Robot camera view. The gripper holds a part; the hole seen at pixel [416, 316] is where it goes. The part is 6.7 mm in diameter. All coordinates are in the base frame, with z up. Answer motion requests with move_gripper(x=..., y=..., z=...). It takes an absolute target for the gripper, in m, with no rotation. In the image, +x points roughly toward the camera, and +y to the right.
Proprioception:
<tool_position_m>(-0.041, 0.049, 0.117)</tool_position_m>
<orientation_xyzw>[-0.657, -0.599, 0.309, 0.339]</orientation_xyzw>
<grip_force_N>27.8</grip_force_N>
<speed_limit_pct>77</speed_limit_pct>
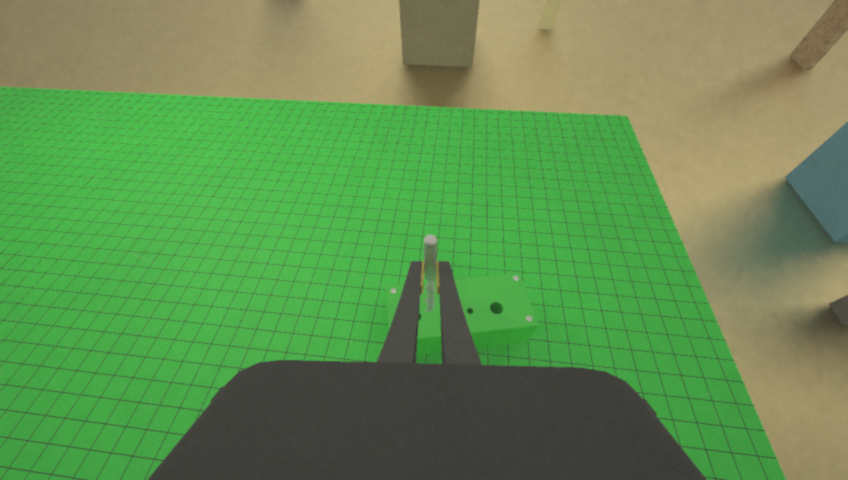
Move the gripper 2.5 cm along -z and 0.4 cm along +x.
move_gripper(x=-0.037, y=0.049, z=0.092)

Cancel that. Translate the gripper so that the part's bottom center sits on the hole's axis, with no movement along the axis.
move_gripper(x=-0.048, y=0.040, z=0.117)
